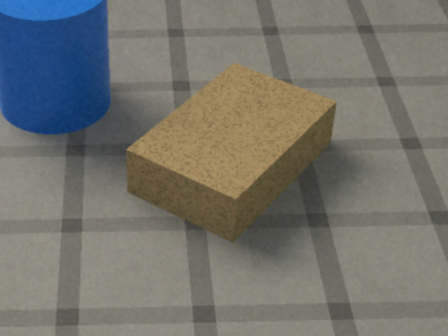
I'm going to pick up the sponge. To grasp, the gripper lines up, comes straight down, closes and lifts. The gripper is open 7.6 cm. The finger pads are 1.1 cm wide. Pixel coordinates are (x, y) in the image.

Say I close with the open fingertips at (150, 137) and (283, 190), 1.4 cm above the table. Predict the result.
It's held firmly, and lifts cleanly.
